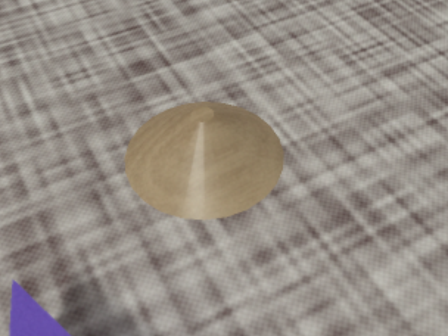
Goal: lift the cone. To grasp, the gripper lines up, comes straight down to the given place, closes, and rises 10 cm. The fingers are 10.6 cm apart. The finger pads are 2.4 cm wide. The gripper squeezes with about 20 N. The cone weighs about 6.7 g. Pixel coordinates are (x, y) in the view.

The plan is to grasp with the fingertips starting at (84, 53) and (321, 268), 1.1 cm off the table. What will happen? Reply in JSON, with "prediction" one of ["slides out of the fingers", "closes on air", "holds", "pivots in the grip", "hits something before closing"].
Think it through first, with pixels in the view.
Way in: clear.
The fingers overlap it by 0.6 cm from their tips.
They meet a corner or a slope.
That's too steep for friction to hold.
Answer: {"prediction": "slides out of the fingers"}
